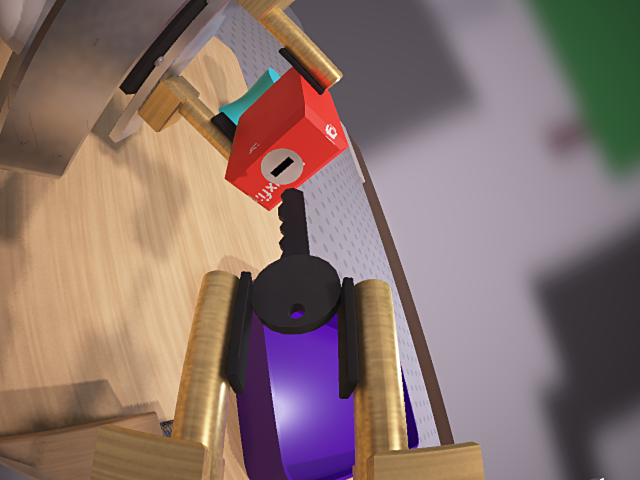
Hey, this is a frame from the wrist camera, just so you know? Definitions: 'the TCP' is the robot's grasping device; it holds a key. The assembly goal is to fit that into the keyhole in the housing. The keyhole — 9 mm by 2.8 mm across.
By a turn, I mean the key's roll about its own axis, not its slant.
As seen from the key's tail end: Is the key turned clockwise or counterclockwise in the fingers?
counterclockwise
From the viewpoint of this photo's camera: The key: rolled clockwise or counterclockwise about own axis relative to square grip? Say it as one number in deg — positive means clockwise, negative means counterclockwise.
-12
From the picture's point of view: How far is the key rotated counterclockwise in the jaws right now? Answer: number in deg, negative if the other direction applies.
12
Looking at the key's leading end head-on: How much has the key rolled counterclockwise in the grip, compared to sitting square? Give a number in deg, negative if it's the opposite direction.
-12
